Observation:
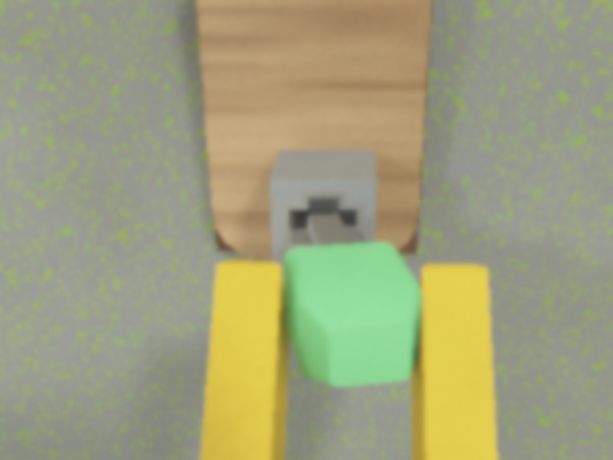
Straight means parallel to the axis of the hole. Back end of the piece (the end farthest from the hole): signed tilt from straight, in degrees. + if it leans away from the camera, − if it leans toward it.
-2°

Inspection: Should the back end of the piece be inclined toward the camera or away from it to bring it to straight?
The back end should be inclined 2° away from the camera.

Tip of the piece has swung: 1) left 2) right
1
